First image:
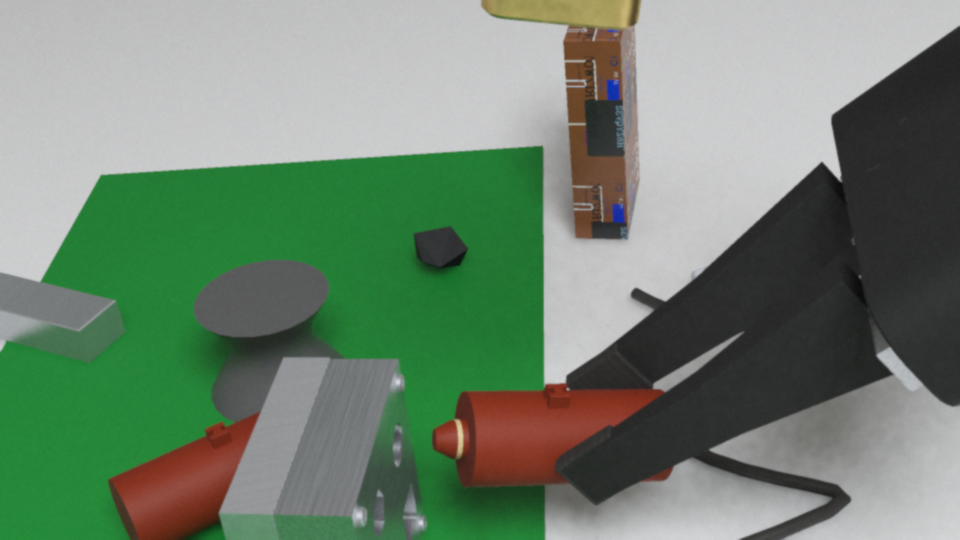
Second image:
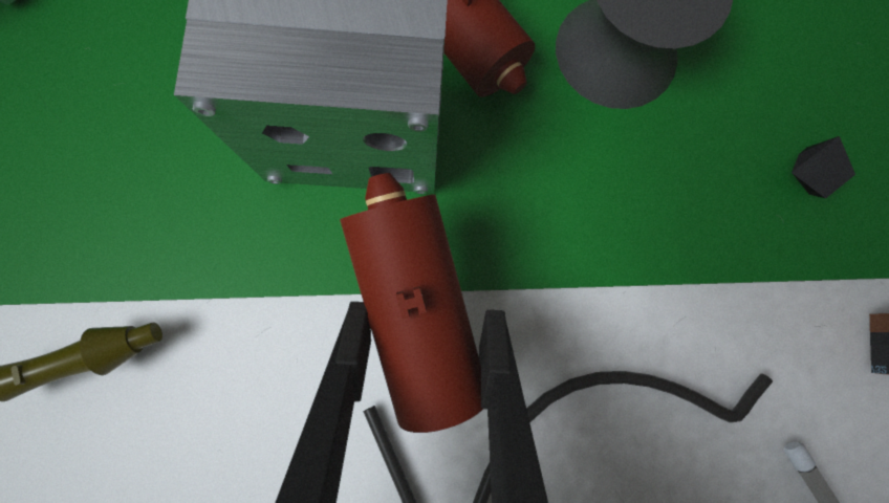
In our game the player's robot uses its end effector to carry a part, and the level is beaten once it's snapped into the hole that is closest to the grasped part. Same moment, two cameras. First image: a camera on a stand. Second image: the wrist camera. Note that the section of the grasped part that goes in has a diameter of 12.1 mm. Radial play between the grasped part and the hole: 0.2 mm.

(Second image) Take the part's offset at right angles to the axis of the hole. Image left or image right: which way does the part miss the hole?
Image left
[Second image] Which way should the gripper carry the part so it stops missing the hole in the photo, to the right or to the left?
It should carry it to the right.
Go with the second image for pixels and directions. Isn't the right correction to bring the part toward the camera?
No
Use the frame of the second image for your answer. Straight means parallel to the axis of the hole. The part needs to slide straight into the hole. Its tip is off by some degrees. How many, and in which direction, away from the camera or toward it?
12 degrees, toward the camera.
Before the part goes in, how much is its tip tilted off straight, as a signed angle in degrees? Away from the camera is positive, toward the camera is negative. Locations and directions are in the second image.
-12°
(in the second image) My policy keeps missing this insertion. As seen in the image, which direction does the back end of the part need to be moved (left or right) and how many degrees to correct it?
Left, 20 degrees
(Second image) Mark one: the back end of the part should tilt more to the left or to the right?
left
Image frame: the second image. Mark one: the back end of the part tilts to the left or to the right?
right
